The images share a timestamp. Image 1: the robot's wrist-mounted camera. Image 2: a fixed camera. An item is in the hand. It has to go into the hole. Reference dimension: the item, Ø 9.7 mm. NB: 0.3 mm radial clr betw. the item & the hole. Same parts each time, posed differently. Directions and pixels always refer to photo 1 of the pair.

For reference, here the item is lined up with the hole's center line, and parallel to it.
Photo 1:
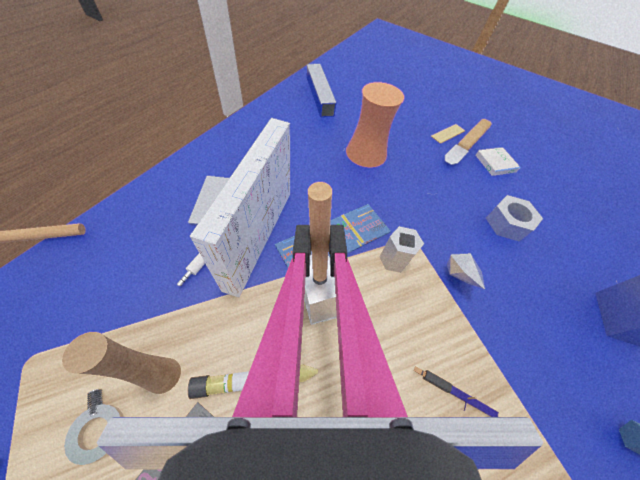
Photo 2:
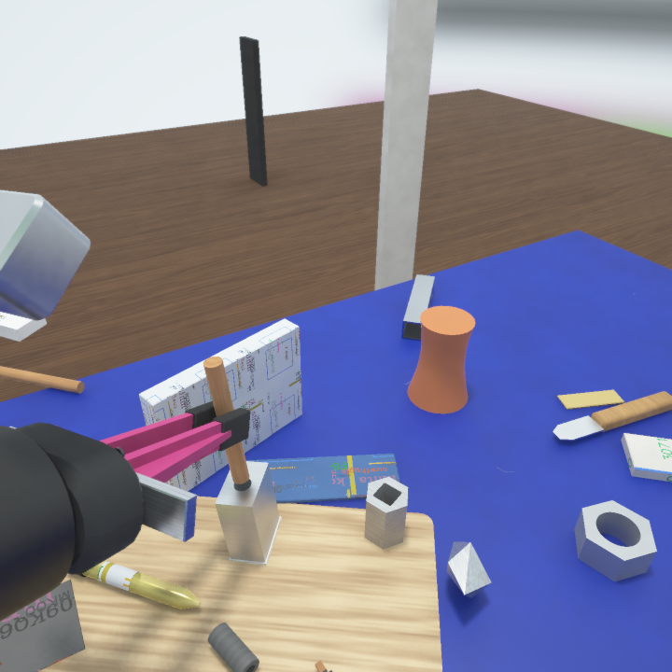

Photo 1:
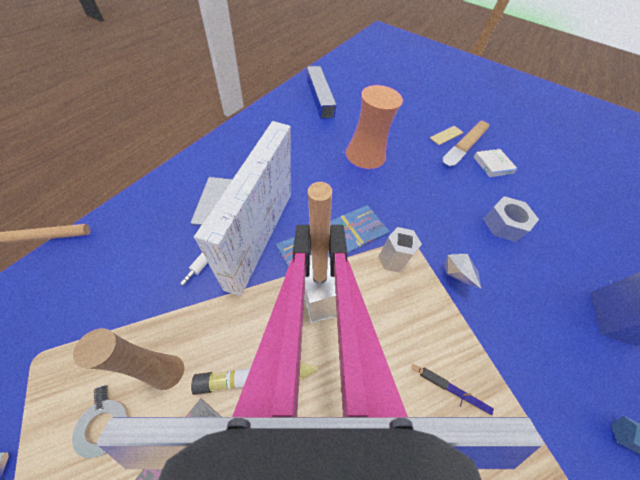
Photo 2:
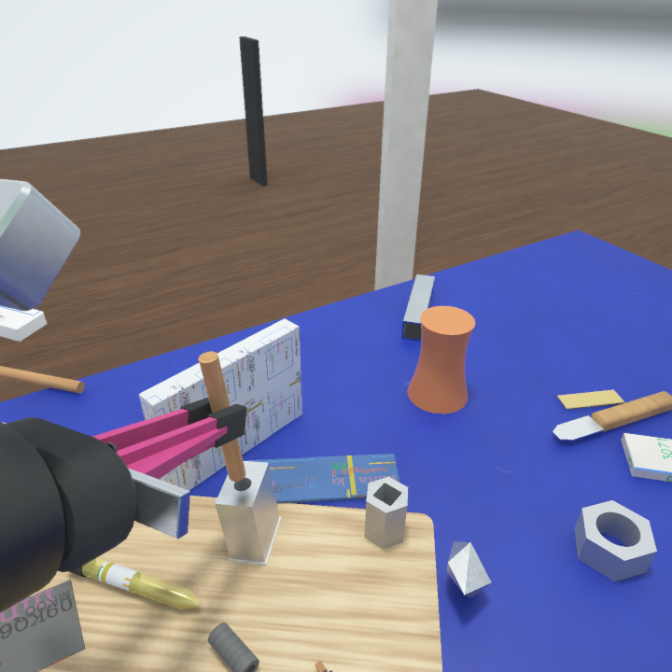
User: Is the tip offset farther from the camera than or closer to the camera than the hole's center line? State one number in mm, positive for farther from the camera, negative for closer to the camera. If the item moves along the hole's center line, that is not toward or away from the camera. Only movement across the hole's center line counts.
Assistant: -2.3
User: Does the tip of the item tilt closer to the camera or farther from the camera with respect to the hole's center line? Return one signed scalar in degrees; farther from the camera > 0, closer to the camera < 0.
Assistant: 0
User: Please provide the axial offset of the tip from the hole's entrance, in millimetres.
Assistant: 9.8

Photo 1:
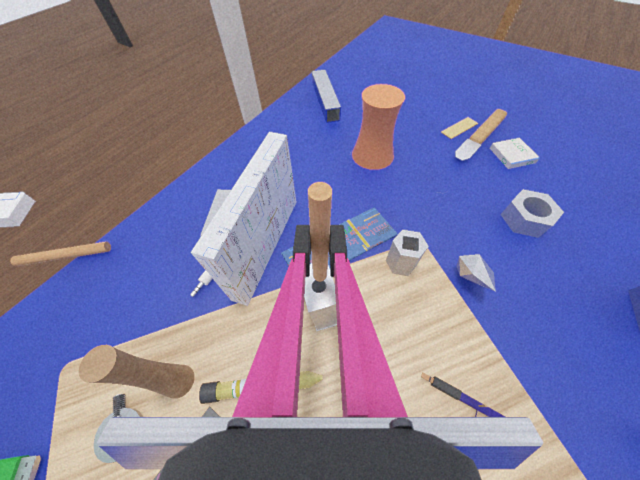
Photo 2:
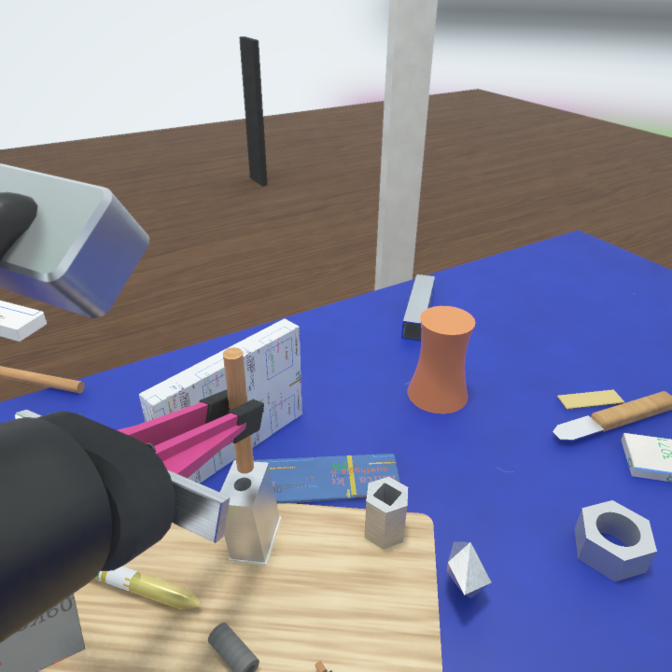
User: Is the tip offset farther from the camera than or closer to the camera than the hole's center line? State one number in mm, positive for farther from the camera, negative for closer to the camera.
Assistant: +2.8
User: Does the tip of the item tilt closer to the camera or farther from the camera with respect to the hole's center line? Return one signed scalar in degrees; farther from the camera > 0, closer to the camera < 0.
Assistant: +2
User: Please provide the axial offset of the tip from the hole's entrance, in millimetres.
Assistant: 11.3

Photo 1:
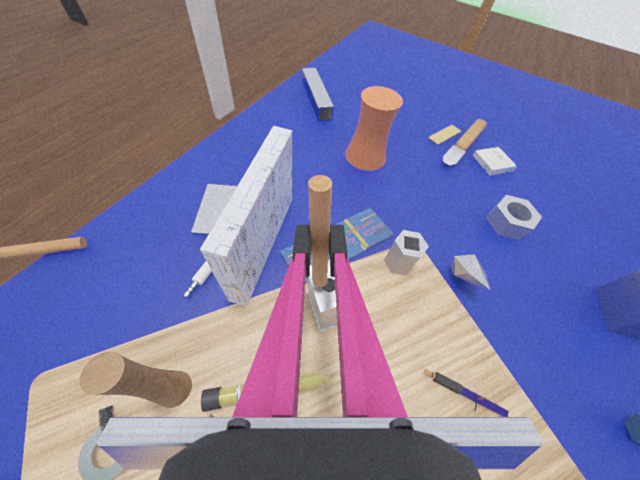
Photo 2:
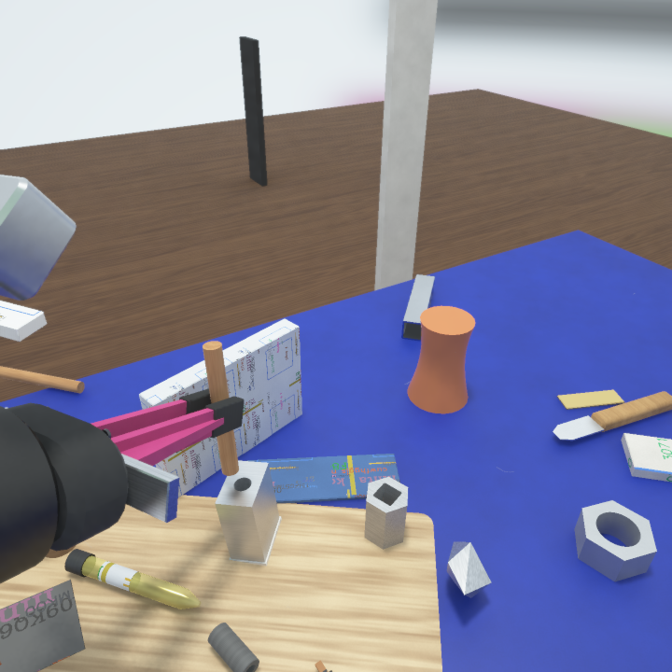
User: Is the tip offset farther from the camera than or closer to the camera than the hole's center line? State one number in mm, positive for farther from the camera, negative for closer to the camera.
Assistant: -0.6
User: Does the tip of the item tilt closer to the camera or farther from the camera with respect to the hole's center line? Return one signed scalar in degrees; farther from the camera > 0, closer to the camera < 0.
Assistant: -6
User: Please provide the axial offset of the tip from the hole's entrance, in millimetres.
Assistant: 9.0

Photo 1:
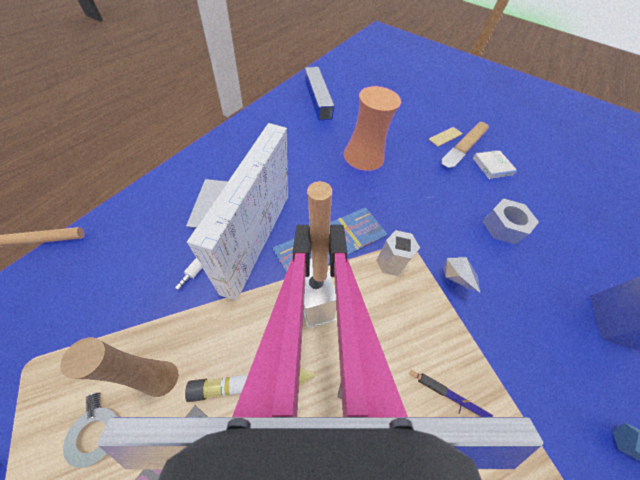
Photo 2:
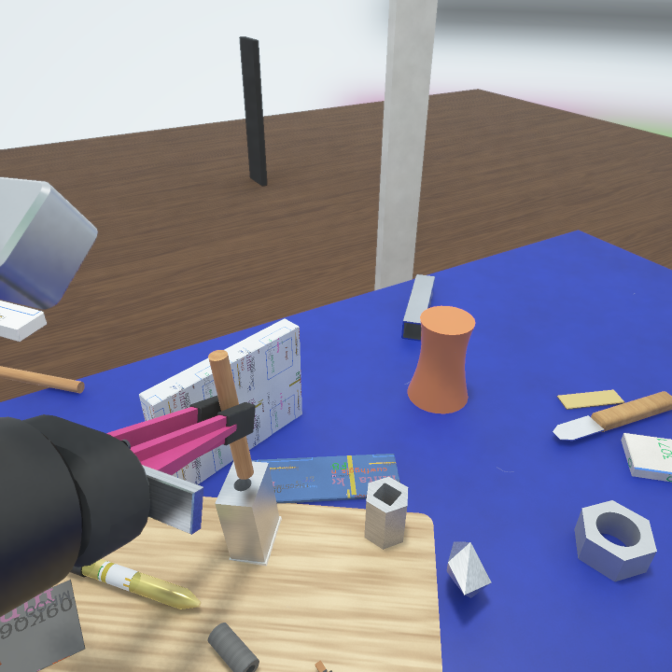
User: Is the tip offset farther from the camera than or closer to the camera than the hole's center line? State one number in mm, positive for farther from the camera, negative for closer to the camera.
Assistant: +1.5
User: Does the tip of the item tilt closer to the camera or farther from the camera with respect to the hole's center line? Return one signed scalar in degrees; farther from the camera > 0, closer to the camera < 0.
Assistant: 0
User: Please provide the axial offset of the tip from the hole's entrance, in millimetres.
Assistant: 8.6
